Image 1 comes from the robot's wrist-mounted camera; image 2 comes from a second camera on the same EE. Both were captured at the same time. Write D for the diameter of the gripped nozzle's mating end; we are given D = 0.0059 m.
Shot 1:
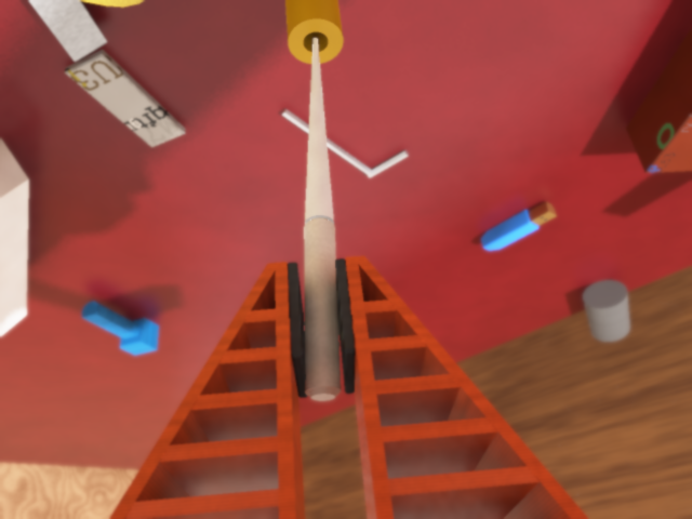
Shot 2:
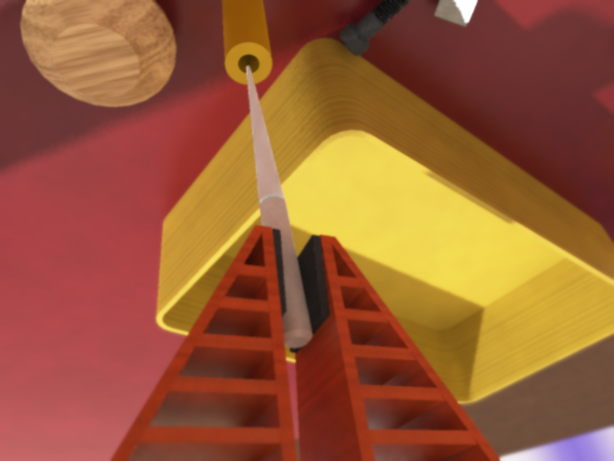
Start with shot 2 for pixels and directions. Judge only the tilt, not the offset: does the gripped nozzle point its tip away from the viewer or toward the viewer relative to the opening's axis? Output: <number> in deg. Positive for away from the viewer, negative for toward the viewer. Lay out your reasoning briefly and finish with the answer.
Tip at (248, 67)
50 mm back along its center line: (269, 188)
If it were straight, that would be at (259, 186)
The difference has a component of 3.6 px away from the viewer
At about 3.09 px/mm, that's 3.6 / 3.09 = 1.2 mm
Its tail end leans asin(1.2 / 50) = 1° that way, so its tip points toward the viewer
So: -1
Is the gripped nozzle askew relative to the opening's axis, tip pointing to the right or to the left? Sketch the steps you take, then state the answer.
Tip at (248, 67)
50 mm back along its center line: (269, 188)
If it were straight, that would be at (259, 186)
The difference has a component of 9.9 px to the right
At about 4.32 px/mm, that's 9.9 / 4.32 = 2.3 mm
Its tail end leans asin(2.3 / 50) = 3° that way, so its tip points to the left
So: left
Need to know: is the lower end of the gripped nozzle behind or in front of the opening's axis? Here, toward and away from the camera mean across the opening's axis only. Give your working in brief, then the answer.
Shot 2: tip at (248, 67), opening at (248, 64)
Shot 1: tip at (315, 39), opening at (315, 42)
Let g be the gap along the axis, d the offset away from shot 2's camera, and s the offset to the right in shot 2
s ≈ -0.3 mm
In shot 2 it looks 0.9 mm out along the axis: 0.52 g + 0.85 d = 0.9
In shot 1 it looks -0.7 mm out along the axis: 0.64 g - 0.73 d + 0.24 s = -0.7
Solving: g = 0.1 mm, d = 1.0 mm
So: behind
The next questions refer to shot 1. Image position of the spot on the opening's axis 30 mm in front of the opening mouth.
(324, 133)
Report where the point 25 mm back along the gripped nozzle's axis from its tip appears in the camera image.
(316, 114)
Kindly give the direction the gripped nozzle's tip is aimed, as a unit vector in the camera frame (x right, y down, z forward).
[-0.03, -0.86, 0.50]
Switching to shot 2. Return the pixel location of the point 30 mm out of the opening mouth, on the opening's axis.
(255, 128)
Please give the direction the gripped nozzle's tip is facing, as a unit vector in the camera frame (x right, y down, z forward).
[-0.16, -0.76, 0.63]
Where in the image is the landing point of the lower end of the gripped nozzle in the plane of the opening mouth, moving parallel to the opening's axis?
(248, 67)
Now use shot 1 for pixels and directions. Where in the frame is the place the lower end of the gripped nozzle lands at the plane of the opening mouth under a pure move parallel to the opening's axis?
(315, 39)
